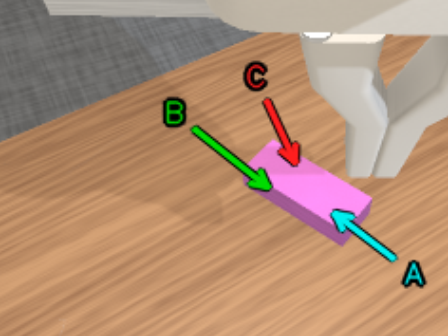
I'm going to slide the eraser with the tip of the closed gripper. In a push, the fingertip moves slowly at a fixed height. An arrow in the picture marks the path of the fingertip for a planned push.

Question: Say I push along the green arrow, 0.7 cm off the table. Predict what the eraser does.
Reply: It slides, and turns counterclockwise by about 15° (seen from above).

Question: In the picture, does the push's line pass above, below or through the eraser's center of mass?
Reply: Below it

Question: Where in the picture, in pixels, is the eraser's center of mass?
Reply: (306, 191)

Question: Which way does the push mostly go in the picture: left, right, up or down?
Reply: right

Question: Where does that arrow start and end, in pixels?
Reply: From (194, 129) to (267, 186)
